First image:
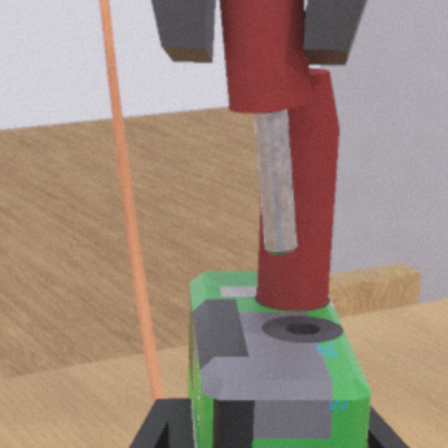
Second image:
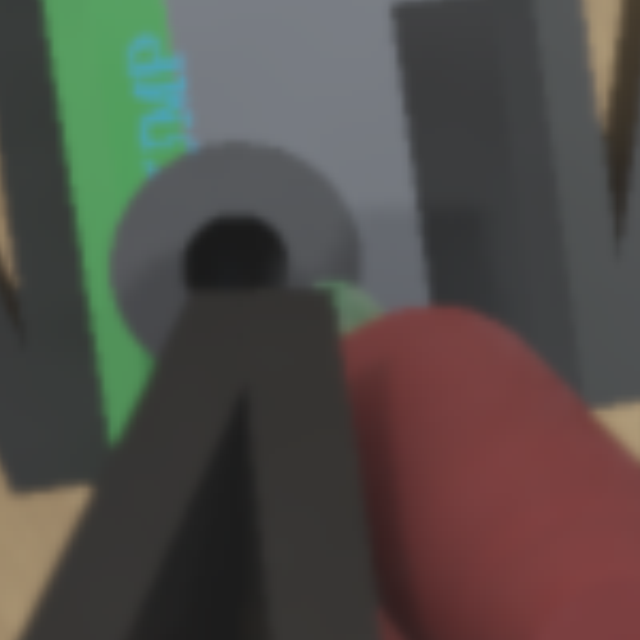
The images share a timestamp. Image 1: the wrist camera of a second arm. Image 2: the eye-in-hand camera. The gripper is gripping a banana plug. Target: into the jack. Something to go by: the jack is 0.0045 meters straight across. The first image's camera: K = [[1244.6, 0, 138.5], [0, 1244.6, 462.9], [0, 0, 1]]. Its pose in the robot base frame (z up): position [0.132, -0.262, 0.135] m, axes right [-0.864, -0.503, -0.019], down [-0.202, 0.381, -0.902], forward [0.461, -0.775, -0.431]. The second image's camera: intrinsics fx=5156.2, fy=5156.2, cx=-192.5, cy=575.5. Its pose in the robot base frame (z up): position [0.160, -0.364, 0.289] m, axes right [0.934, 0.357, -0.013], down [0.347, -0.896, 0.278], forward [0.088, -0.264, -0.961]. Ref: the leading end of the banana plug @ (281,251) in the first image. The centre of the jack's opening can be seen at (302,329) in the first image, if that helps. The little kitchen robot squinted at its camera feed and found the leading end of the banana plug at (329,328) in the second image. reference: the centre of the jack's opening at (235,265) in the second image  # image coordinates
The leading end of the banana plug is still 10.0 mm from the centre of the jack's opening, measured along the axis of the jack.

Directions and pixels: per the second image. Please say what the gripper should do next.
Tilt the banana plug's back end 7.1° to the left, pivoting on its tip. Shift the banana plug 3 mm to the left. Then guide it straight in.

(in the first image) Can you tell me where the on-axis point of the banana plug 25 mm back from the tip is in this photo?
(265,43)

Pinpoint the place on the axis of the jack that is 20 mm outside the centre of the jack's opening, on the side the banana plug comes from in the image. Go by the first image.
(312,172)

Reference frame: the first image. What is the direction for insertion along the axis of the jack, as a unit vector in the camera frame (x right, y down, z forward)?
[0.00, 0.90, 0.43]

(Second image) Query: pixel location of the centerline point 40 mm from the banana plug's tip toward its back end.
(568,604)

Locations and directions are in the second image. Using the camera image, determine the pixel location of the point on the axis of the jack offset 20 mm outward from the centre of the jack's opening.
(260,384)

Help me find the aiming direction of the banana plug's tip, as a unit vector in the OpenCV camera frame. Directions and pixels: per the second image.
[-0.09, -0.26, 0.96]

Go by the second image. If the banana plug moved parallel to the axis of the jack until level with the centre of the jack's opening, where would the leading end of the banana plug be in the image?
(313,272)

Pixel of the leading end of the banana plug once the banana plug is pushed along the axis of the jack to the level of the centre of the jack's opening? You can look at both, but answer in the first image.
(277,327)

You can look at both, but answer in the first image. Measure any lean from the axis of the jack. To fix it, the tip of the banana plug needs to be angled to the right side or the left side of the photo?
It needs to be angled to the left side.

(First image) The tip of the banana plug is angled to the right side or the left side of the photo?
It is angled to the right side.
